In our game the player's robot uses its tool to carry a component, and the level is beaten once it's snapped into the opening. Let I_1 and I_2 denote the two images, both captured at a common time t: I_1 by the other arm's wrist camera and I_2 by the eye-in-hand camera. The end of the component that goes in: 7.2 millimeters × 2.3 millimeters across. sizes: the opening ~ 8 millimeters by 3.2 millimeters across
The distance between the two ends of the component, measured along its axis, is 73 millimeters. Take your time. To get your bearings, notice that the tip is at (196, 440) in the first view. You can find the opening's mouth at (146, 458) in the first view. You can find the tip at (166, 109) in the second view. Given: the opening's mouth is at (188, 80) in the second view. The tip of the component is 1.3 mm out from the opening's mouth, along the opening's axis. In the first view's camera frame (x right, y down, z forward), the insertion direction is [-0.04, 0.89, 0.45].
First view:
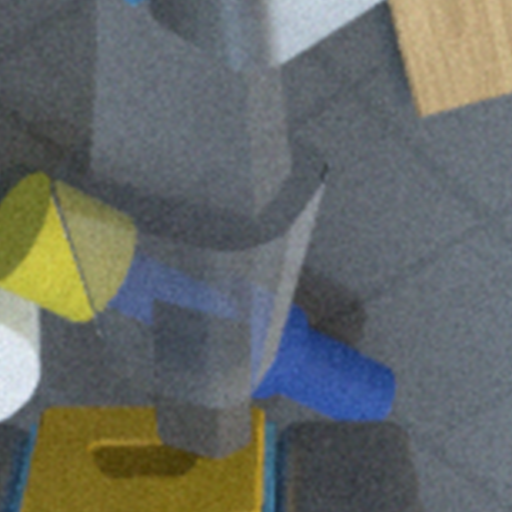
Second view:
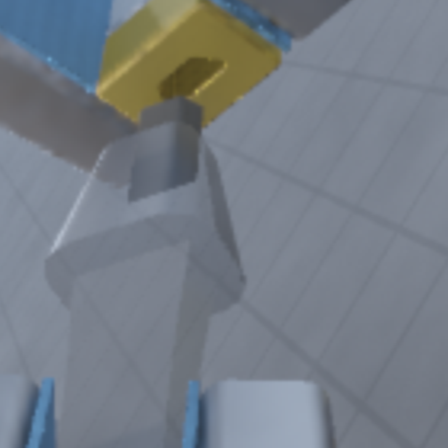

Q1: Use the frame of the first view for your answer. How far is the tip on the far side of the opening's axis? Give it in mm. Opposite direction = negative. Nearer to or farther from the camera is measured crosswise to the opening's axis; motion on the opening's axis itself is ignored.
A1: 0.0
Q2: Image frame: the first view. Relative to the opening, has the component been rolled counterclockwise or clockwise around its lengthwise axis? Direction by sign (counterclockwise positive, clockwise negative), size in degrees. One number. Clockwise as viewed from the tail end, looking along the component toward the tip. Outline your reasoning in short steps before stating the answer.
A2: Across its tip, its midline runs from (151, 427) to (243, 454)
Matched to the opening, that would run from (145, 440) to (247, 440)
So it's rolled about 22° clockwise
Final answer: -22
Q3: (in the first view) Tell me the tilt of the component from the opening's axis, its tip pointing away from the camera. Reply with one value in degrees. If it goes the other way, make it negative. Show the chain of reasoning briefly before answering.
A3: Tip at (196, 440)
30 mm back along its center line: (188, 66)
If it were straight, that would be at (188, 66)
The difference has a component of 0.0 px away from the camera
At about 8.39 px/mm, that's 0.0 / 8.39 = 0.0 mm
Its tail end leans asin(0.0 / 30) = 0° that way
Final answer: 0
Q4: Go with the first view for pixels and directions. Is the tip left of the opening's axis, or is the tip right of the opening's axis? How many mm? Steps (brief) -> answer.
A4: Tip at (196, 440), opening at (146, 458)
Gap along the axis ≈ 1.3 mm
Pushed straight in, it lands at (197, 454)
Its miss has a component of 50.2 px right
Scale that way ≈ 14.6 px/mm
Offset = 50.2 / 14.6 = 3.4 mm
Final answer: right, 3.4 mm
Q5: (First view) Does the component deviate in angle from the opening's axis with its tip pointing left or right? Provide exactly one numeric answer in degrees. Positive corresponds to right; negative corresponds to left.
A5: 0
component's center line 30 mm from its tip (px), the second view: (136, 350)
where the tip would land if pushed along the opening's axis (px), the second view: (167, 101)
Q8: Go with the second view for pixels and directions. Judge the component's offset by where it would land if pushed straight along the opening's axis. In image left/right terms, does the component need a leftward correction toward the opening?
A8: No
